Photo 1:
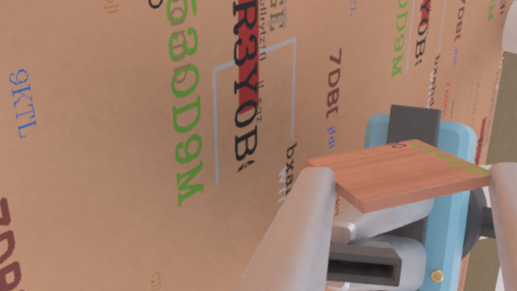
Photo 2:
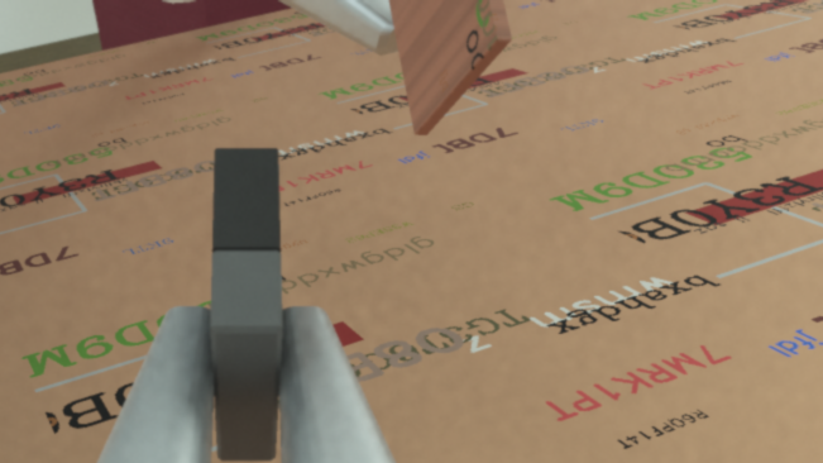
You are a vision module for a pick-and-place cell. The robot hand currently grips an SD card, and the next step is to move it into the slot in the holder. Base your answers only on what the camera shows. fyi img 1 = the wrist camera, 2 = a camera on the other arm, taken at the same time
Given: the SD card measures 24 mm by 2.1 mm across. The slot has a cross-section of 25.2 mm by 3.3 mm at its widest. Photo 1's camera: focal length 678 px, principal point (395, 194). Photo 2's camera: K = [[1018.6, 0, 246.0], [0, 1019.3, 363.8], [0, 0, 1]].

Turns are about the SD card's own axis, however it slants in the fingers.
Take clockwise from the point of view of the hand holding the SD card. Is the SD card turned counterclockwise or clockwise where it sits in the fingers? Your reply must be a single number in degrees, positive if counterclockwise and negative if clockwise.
+4

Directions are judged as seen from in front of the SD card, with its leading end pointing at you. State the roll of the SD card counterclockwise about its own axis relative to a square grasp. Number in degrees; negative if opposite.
-4

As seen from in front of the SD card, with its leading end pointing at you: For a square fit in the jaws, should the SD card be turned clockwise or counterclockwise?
Counterclockwise

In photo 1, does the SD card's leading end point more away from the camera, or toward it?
Away
